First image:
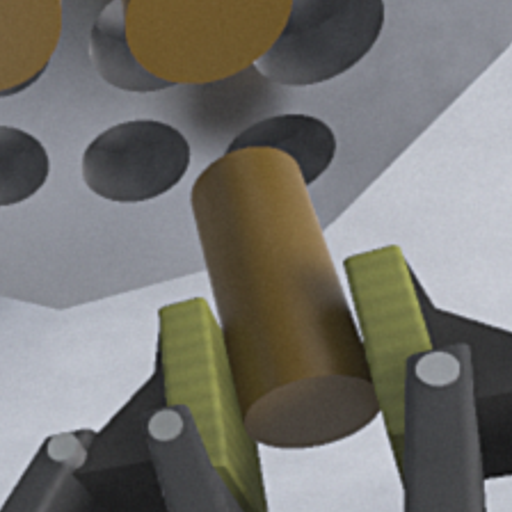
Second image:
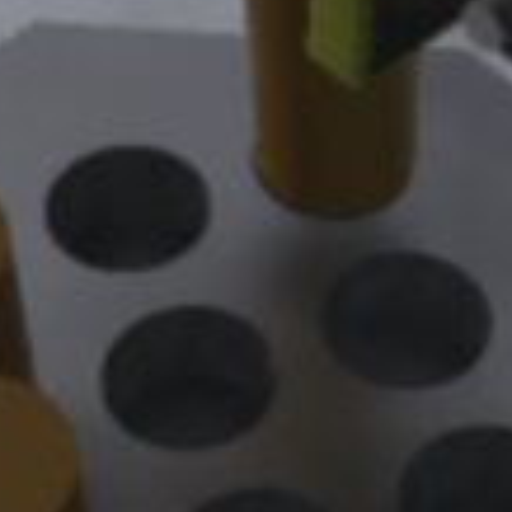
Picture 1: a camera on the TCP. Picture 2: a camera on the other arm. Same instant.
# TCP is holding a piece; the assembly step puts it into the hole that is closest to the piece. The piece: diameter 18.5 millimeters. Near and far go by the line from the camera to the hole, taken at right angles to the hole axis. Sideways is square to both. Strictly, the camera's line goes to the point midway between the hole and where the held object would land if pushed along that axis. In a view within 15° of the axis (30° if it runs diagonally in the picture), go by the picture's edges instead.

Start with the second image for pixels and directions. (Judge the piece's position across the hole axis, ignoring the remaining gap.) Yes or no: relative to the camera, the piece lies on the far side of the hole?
No
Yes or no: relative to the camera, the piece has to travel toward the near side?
No
